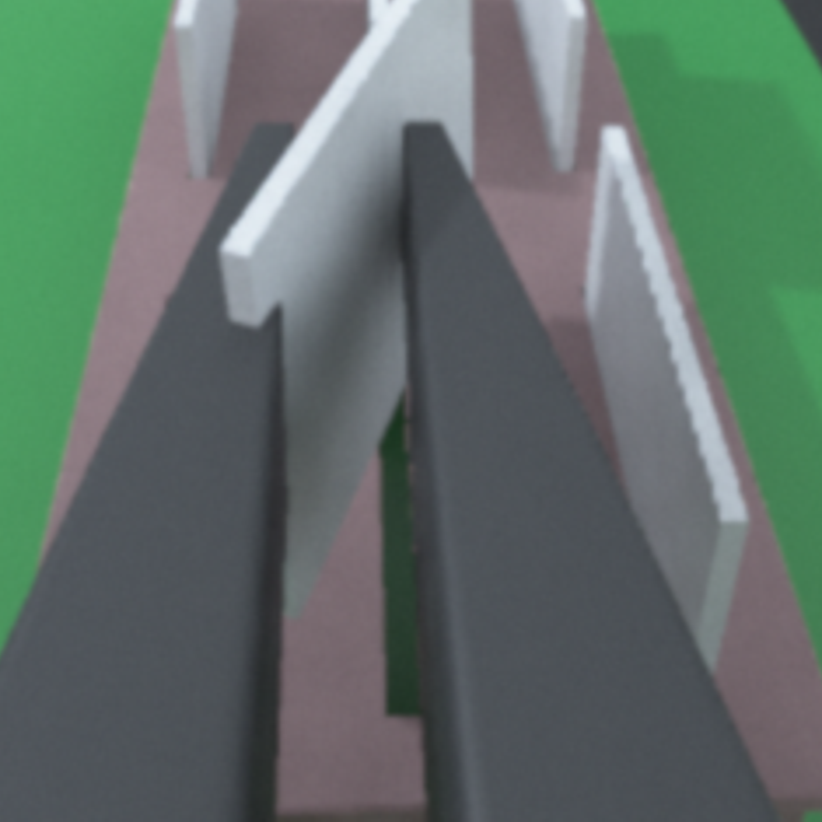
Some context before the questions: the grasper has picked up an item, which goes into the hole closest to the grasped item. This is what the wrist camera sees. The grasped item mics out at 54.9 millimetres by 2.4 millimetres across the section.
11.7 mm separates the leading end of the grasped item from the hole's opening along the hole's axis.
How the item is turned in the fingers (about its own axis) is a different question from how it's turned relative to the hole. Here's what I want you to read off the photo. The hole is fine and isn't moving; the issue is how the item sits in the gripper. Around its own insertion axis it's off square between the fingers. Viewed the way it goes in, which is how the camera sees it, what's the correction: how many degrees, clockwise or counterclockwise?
22 degrees counterclockwise

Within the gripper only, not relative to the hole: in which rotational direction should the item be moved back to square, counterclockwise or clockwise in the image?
Counterclockwise

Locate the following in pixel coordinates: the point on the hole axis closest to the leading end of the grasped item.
(394, 397)

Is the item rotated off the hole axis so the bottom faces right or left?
right

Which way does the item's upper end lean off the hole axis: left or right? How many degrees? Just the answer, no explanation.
left, 2°

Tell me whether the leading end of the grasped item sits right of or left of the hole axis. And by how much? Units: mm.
left, 0.5 mm

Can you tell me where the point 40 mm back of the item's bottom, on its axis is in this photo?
(372, 104)

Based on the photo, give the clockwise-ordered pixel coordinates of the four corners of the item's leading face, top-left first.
(455, 230), (472, 234), (298, 621), (275, 613)

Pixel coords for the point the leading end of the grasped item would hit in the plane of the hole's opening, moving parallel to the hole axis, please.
(390, 462)

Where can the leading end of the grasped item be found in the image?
(390, 393)

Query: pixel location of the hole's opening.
(394, 467)

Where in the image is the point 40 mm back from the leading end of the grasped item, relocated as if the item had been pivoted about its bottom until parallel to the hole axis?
(388, 102)

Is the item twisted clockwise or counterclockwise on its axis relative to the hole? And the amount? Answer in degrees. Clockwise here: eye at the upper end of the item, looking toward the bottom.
clockwise, 22°

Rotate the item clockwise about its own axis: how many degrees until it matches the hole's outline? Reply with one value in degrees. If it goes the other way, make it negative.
-22
